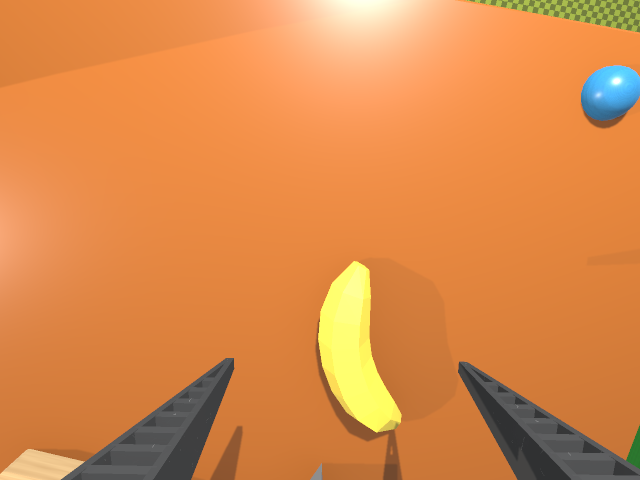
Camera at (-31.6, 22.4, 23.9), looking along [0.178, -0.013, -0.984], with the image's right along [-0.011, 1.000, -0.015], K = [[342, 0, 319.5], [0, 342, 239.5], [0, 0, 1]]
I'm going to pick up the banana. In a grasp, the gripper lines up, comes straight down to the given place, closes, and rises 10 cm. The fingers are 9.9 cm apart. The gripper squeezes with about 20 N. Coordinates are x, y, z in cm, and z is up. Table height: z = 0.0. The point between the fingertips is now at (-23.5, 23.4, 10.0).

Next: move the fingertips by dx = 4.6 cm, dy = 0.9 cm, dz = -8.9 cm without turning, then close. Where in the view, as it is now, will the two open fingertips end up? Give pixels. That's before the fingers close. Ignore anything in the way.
(280, 356) and (417, 358)

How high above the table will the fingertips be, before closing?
1.1 cm

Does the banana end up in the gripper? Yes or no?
Yes
